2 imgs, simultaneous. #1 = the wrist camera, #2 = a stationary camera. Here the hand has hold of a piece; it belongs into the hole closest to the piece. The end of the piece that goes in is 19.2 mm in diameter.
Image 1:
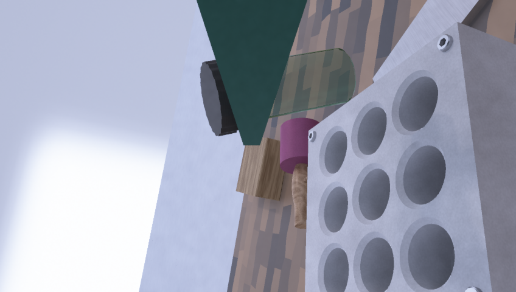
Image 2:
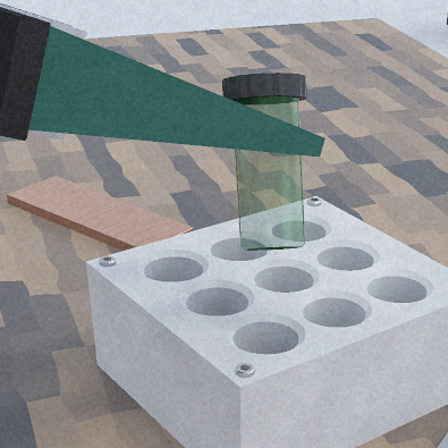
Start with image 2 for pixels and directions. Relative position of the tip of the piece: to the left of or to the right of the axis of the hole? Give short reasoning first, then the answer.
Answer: Leading end at (273, 248), hole at (266, 333)
Gap along the axis ≈ 30.2 mm
Pushed straight in, it lands at (271, 336)
Its miss has a component of 5.7 px right
Scale that way ≈ 3.2 px/mm
Offset = 5.7 / 3.2 = 1.8 mm
Answer: right
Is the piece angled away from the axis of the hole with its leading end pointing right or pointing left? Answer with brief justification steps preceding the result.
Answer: Leading end at (273, 248)
30 mm back along its center line: (267, 143)
If it were straight, that would be at (274, 149)
The difference has a component of 7.1 px left
At about 3.55 px/mm, that's 7.1 / 3.55 = 2.0 mm
Its rear end leans asin(2.0 / 30) = 4° that way, so its leading end points right
Answer: right
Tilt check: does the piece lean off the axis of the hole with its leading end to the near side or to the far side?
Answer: near side
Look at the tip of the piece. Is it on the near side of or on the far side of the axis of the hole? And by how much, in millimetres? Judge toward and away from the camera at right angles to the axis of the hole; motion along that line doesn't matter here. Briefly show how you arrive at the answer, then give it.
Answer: Image 2: leading end at (273, 248), hole at (266, 333)
Image 1: leading end at (342, 75), hole at (413, 102)
Let g be the gap along the axis, d the offset away from image 2's camera, and s the offset to the right in image 2
s ≈ 1.8 mm
In image 2 it looks 24.9 mm out along the axis: 0.85 g + 0.52 d = 24.9
In image 1 it looks -1.9 mm across the axis (down is positive): 1.0 d - 0.01 s = -1.9
Solving: g = 30.4 mm, d = -1.9 mm
Answer: 1.9 mm to the near side
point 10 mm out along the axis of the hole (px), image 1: (391, 95)
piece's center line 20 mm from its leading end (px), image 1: (290, 84)
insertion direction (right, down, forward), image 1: [0.92, 0.21, 0.34]
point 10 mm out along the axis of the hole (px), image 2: (266, 305)
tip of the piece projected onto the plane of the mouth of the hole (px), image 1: (412, 96)
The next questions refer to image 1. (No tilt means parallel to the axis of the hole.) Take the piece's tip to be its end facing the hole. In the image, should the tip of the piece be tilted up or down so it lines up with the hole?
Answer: down
